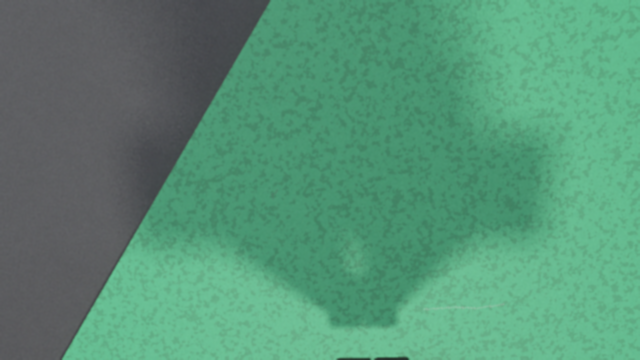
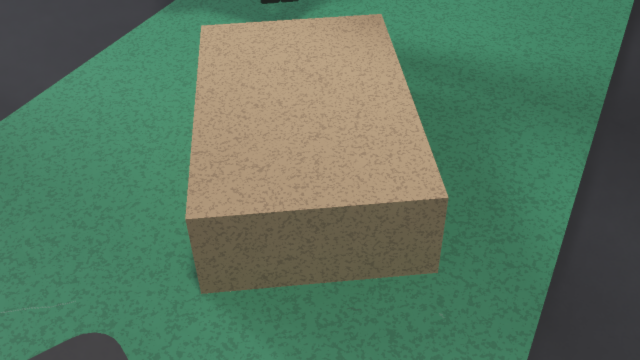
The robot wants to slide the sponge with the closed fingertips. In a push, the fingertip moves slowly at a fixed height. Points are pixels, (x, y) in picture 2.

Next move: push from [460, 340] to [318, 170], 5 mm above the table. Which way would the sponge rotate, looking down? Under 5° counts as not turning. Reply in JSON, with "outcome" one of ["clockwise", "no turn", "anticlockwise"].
{"outcome": "no turn"}
